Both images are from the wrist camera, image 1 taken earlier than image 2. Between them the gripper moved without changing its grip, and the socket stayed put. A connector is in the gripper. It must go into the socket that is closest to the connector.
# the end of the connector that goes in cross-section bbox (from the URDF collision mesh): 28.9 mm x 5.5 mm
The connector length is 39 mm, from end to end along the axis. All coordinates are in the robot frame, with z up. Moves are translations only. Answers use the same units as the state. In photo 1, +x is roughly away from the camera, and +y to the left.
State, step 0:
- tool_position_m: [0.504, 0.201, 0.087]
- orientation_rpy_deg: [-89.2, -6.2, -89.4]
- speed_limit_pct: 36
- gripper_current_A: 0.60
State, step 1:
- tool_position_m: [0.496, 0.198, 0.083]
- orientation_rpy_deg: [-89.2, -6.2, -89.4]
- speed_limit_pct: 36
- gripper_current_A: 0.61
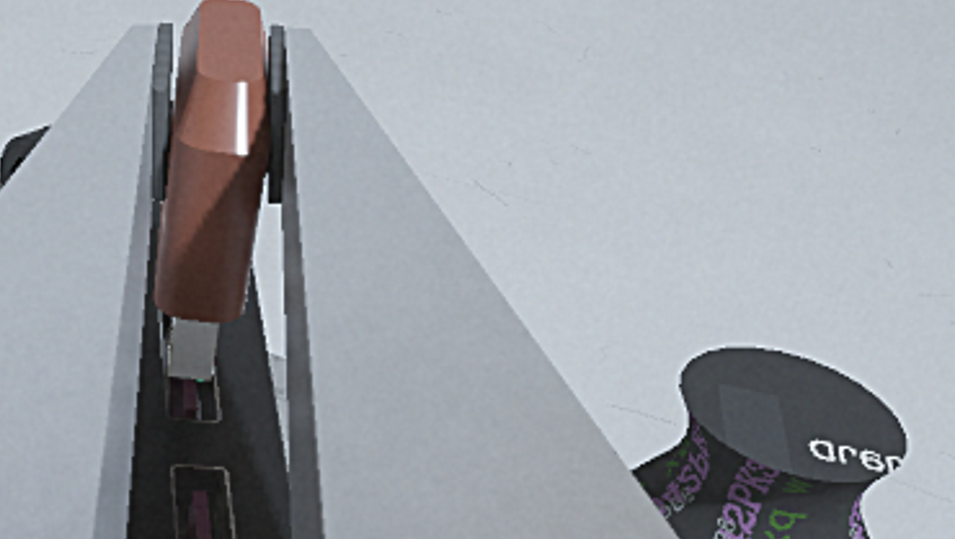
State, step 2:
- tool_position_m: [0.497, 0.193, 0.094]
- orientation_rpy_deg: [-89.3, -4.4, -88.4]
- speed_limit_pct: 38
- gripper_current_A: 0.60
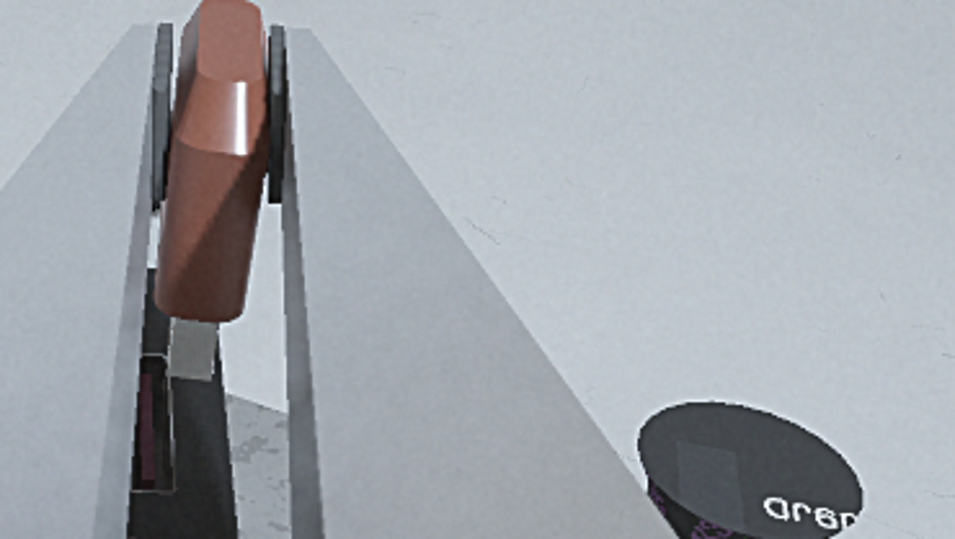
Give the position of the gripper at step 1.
[0.496, 0.198, 0.083]
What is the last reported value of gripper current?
0.60 A
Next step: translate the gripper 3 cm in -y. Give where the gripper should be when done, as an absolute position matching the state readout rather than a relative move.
[0.497, 0.163, 0.094]
